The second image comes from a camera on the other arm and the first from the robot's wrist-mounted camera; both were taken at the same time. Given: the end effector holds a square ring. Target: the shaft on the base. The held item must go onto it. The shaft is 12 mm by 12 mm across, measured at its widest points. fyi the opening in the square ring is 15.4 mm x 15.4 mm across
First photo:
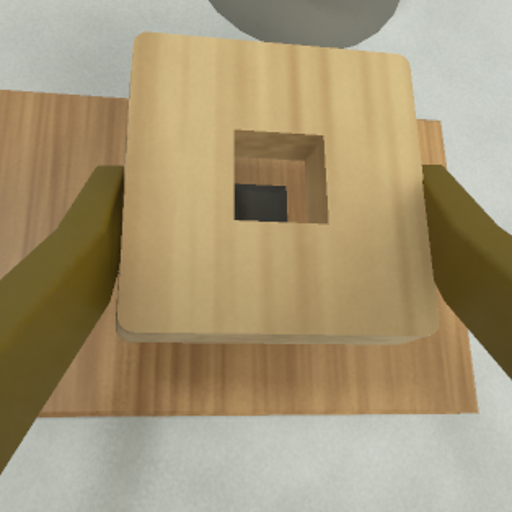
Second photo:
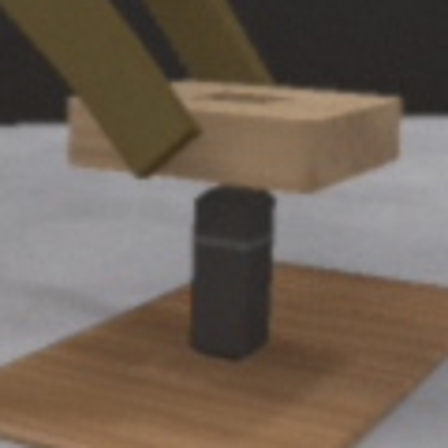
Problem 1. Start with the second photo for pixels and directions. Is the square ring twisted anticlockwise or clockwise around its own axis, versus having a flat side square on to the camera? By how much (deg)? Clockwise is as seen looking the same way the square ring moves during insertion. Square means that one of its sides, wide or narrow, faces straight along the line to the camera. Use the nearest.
clockwise, 25°
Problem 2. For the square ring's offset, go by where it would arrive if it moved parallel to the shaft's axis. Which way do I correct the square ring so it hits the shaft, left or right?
left
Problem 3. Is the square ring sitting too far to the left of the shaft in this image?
No
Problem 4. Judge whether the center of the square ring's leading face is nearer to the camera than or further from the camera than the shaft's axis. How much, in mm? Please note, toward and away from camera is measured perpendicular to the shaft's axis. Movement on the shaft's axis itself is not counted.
nearer, 0.4 mm
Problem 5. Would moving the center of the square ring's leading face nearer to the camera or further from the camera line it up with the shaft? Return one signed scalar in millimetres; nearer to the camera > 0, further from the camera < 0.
-0.4
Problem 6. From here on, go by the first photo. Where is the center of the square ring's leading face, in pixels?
[264, 199]
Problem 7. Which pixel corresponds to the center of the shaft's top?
[258, 212]
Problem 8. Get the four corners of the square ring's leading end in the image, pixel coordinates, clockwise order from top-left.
[131, 64], [384, 85], [409, 345], [114, 342]
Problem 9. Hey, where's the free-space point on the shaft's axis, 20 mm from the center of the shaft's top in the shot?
[284, 176]
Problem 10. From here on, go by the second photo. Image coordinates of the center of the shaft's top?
[235, 187]
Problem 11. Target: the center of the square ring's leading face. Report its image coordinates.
[240, 161]
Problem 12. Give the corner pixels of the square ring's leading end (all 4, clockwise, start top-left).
[62, 165], [187, 136], [401, 159], [310, 195]
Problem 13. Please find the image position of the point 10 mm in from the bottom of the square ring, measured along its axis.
[242, 110]
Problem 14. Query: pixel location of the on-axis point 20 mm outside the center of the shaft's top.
[239, 85]
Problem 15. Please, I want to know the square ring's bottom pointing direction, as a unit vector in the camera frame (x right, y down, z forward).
[-0.01, 0.98, 0.21]
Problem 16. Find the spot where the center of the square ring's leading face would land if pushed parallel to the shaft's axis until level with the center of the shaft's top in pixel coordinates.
[239, 188]
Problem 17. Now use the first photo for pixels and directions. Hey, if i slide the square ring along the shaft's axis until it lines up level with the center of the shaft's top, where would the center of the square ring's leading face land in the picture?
[258, 207]
